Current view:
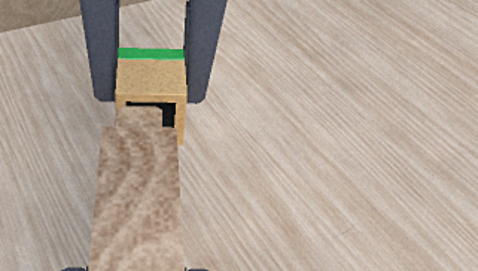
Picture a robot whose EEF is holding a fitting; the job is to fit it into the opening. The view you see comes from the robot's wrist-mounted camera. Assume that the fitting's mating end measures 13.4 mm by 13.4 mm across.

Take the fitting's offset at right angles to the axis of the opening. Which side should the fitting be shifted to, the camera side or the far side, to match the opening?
The far side, 1 mm.
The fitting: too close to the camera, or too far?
Too close
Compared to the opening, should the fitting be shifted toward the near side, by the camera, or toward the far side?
Toward the far side, 1 mm.
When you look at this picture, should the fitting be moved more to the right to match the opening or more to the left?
right
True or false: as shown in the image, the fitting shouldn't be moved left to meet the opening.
True
